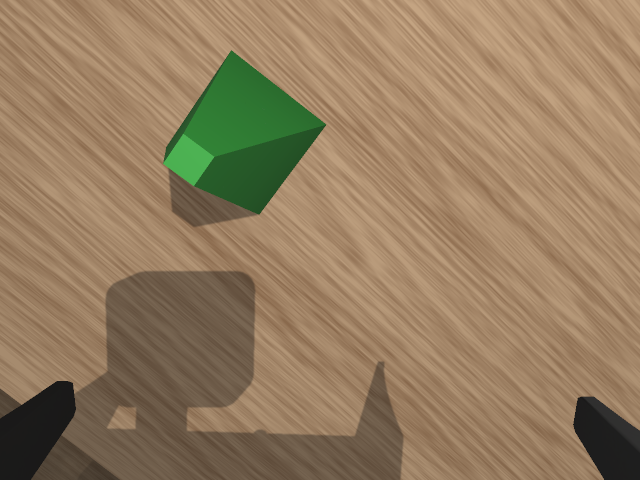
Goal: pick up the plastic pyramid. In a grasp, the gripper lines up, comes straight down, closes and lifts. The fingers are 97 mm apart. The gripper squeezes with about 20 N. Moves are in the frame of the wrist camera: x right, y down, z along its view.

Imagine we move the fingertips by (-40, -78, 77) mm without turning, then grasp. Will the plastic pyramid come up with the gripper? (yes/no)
no

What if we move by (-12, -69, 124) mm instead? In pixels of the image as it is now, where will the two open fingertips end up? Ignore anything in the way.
(183, 150) and (407, 155)
